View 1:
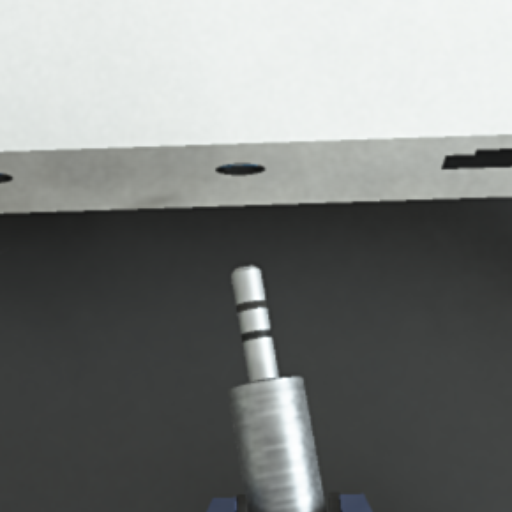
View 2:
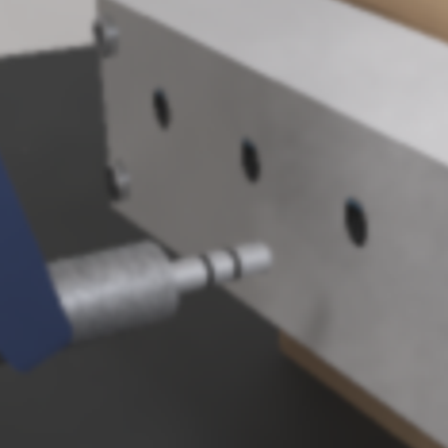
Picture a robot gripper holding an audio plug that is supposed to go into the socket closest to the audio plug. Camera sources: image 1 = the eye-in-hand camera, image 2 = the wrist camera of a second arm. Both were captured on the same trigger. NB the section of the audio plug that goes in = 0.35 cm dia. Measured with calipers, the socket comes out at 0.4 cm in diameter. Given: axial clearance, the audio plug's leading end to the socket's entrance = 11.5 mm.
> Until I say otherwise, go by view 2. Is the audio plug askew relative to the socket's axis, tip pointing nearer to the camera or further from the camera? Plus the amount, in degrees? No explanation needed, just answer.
8 degrees further
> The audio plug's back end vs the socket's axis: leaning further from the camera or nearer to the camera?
nearer
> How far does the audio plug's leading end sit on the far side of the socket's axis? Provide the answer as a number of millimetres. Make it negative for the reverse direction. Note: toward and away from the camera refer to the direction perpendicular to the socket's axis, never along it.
0.6
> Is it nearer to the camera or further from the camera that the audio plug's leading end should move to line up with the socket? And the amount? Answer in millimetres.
0.6 mm nearer
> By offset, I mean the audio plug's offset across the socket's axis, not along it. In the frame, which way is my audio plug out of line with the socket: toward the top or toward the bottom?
bottom
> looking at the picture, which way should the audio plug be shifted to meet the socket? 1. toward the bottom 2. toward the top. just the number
2
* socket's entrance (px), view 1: (240, 169)
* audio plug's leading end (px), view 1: (244, 268)
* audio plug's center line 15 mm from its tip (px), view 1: (266, 393)
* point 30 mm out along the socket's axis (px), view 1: (246, 424)
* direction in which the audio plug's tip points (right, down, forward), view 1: [-0.17, -0.98, 0.09]
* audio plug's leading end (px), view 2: (265, 256)
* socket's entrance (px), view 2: (356, 221)
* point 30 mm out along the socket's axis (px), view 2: (106, 267)
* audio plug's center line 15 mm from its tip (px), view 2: (147, 284)
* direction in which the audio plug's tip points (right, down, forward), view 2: [0.77, -0.24, 0.60]
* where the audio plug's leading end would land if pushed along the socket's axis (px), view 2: (357, 239)
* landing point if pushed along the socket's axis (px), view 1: (242, 173)
